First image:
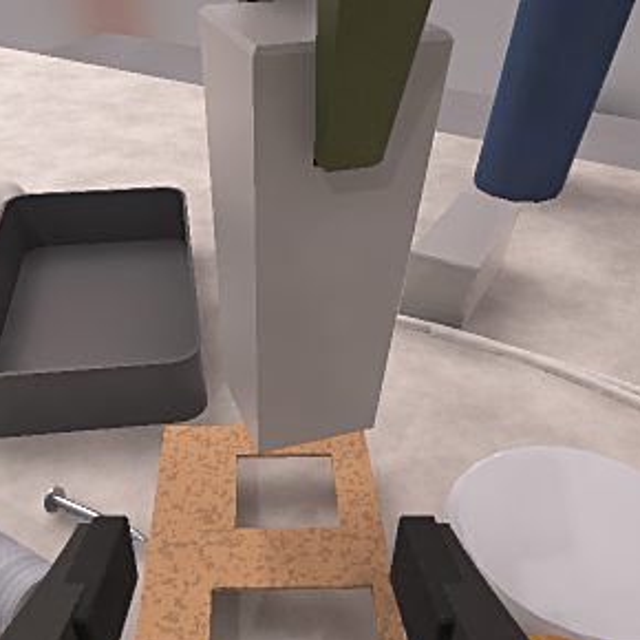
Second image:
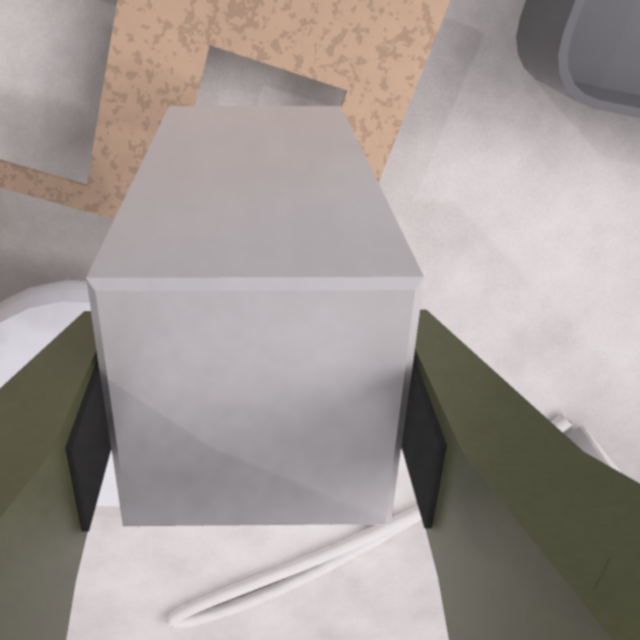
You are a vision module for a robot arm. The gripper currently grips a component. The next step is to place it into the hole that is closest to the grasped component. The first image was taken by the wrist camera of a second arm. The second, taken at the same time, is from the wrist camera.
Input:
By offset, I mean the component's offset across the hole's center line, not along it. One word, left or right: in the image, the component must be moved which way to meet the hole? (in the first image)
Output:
left
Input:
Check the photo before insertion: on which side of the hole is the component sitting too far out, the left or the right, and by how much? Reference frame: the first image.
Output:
The right, 1.9 mm
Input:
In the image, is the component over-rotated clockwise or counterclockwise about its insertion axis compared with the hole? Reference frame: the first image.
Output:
counterclockwise
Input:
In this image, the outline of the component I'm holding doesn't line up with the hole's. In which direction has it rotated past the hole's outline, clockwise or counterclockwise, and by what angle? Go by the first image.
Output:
Counterclockwise, 17°.
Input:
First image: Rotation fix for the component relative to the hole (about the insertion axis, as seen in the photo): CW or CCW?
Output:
CW
